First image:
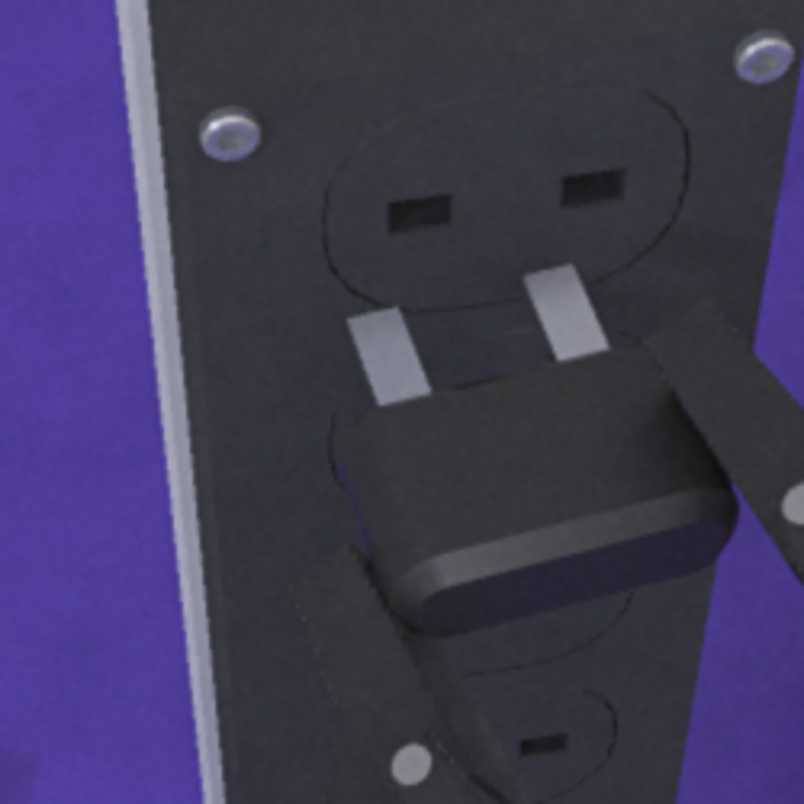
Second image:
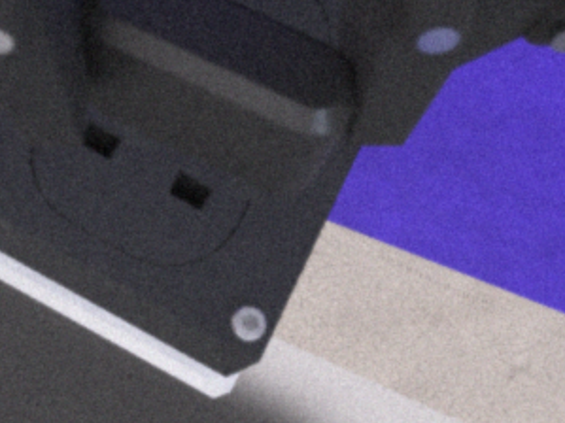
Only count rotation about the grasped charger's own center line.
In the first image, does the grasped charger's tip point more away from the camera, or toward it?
away
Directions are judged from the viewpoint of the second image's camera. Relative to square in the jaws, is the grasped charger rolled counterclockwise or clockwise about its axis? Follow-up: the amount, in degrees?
clockwise, 25°
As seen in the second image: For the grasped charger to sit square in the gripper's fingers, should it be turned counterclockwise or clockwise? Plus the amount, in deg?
counterclockwise, 25°
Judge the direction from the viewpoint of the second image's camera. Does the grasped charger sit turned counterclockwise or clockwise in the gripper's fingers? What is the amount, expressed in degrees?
clockwise, 25°
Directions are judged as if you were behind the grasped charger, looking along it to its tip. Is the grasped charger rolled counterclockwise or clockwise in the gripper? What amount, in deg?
clockwise, 25°
